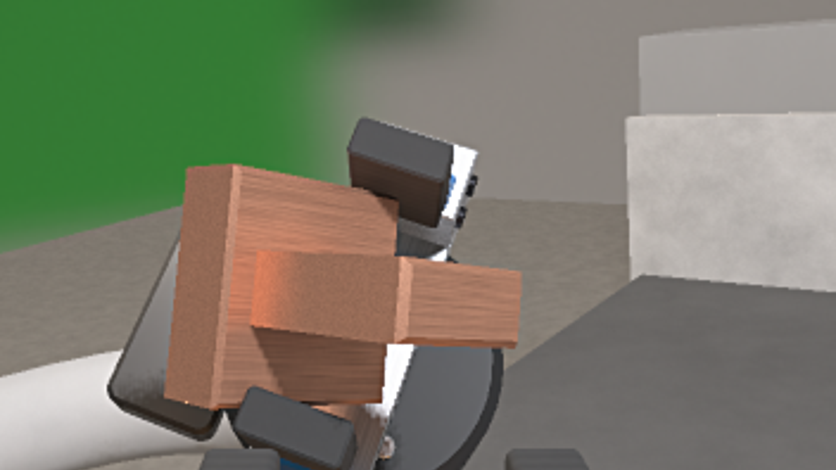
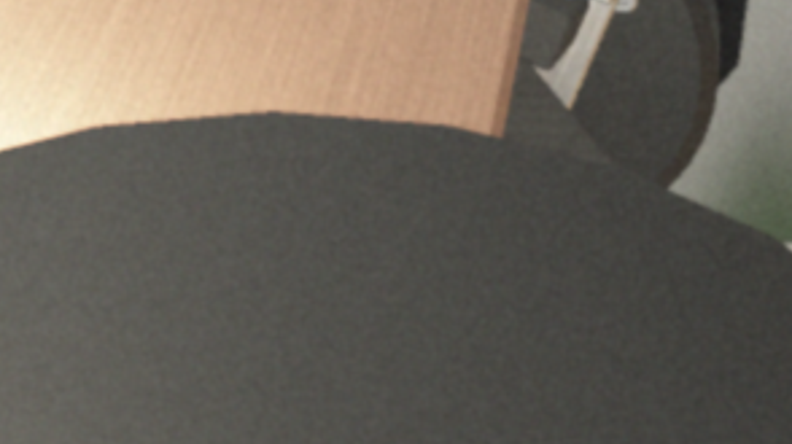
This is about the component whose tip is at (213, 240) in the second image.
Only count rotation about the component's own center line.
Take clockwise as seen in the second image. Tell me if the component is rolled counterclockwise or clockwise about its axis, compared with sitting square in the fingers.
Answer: Clockwise
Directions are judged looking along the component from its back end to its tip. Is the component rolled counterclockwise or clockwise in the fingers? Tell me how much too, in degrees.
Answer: 22° clockwise
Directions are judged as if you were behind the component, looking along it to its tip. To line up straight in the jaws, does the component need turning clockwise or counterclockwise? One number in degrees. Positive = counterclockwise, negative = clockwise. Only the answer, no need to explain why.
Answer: 22
